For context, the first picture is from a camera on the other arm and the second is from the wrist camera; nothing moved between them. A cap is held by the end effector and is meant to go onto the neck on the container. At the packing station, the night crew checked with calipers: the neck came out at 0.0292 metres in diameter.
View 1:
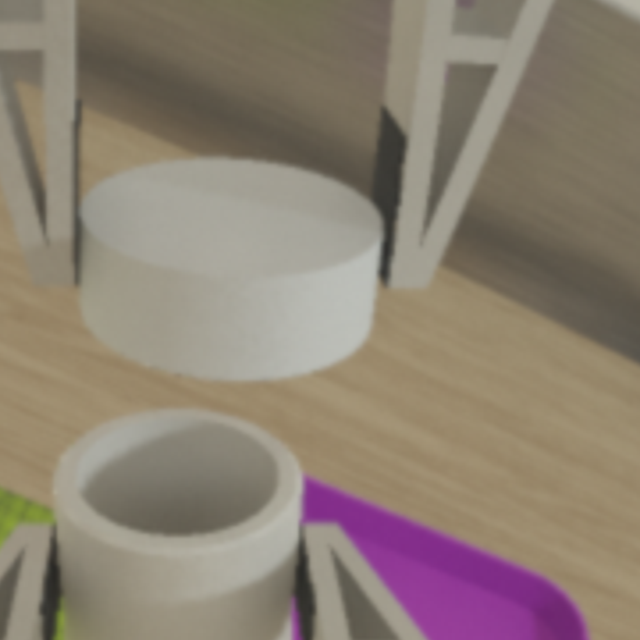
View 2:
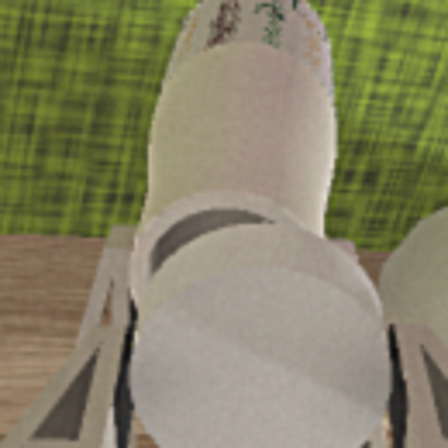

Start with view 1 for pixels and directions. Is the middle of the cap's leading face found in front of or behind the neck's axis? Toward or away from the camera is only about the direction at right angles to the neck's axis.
behind

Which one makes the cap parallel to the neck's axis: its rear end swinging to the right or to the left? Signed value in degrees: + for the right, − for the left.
-2

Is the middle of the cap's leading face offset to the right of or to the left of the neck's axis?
right
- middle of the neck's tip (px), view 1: (177, 473)
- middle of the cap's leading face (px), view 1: (226, 308)
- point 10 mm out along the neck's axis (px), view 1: (177, 400)
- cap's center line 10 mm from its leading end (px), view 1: (231, 225)
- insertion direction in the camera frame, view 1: [0.00, 0.82, 0.57]
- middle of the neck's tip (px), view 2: (226, 281)
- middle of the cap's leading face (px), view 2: (260, 332)
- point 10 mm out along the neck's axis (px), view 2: (222, 316)
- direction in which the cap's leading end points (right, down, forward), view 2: [0.01, -0.51, 0.86]
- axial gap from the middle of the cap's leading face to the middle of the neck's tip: 20 mm
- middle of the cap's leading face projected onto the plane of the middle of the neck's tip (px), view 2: (264, 260)
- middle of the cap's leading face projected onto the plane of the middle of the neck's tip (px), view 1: (222, 454)
